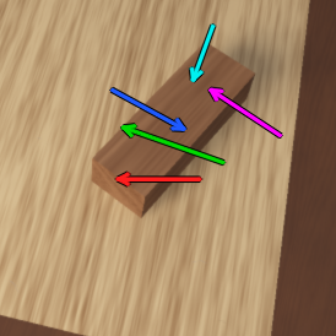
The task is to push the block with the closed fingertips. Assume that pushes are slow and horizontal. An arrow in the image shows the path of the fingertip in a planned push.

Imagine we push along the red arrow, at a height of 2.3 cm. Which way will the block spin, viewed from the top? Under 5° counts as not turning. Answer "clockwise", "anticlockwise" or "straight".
clockwise
